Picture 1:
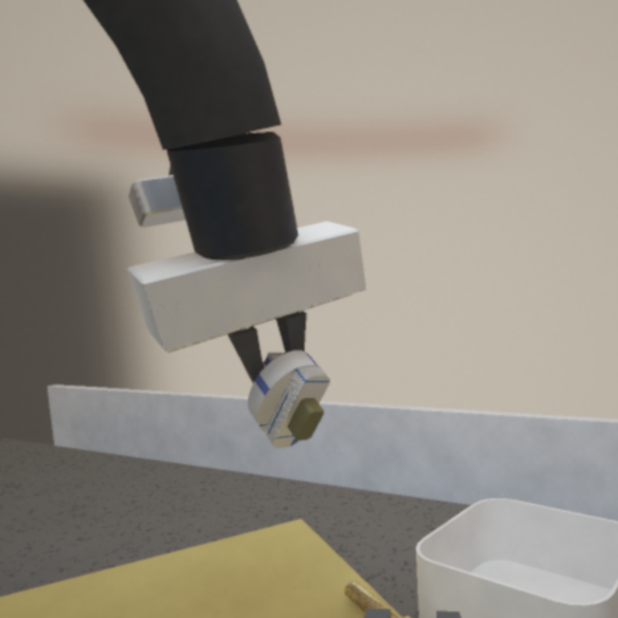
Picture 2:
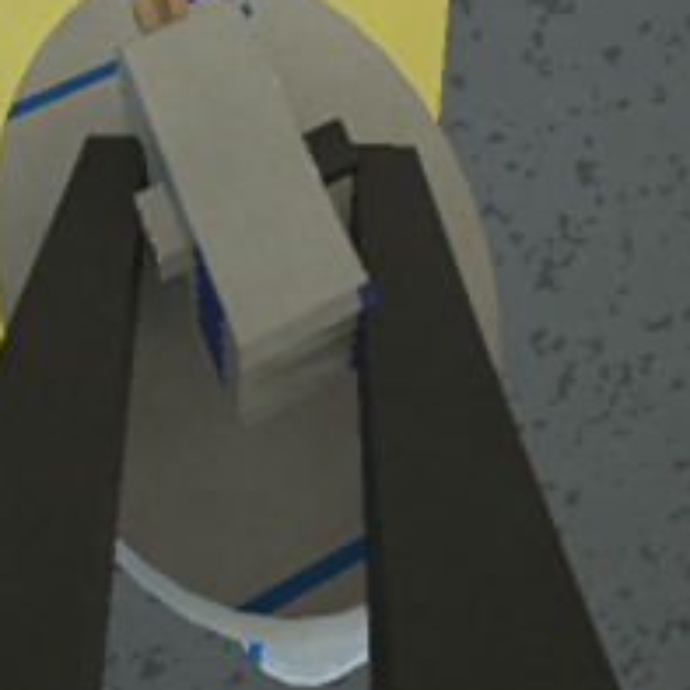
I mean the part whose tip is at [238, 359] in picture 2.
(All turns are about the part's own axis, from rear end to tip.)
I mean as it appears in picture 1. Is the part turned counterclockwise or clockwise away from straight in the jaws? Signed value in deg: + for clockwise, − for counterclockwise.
26
